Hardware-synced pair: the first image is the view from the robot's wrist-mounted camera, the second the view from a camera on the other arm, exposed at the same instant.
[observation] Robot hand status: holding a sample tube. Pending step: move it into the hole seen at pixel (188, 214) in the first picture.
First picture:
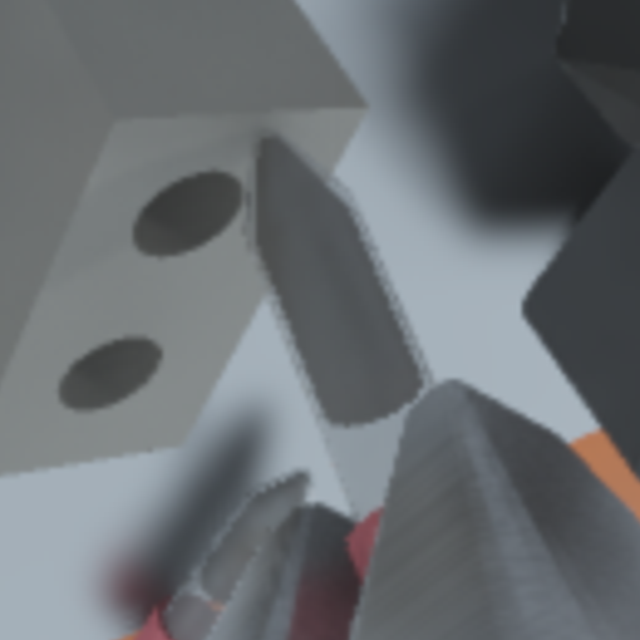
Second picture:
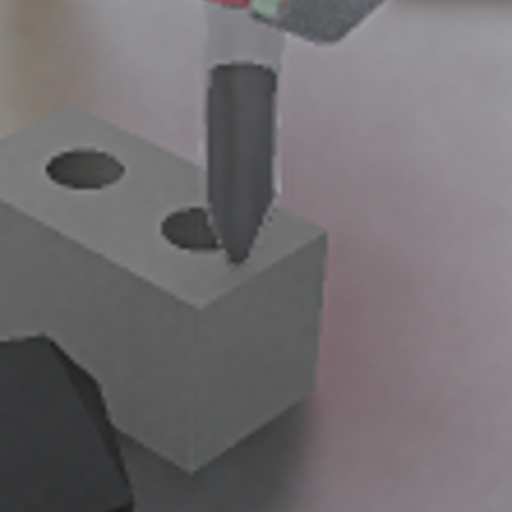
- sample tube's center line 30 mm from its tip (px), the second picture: [243, 34]
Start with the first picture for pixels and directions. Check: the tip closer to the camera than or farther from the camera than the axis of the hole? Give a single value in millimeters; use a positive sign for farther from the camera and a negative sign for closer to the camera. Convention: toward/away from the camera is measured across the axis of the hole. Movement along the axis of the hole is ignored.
-4.3
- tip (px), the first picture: [266, 136]
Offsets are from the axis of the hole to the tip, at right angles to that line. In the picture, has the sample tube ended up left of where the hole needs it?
No
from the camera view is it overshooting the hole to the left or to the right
to the right
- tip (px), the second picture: [237, 266]
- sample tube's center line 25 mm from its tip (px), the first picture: [373, 397]
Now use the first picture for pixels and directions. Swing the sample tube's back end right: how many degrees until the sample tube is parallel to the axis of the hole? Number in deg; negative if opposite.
+9
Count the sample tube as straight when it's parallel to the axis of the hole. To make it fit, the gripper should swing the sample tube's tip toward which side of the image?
Left
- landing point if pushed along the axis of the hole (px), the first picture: [264, 133]
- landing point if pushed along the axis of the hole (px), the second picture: [237, 269]
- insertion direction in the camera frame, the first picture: [-0.49, -0.70, 0.52]
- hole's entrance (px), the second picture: [201, 229]
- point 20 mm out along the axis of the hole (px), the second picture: [207, 90]
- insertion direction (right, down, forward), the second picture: [-0.02, 0.86, 0.51]
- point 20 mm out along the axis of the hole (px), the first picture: [299, 400]
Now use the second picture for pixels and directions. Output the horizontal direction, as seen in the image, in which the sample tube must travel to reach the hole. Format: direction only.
left
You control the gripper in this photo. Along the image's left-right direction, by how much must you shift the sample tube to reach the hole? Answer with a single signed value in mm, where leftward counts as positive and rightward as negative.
+4.7 mm
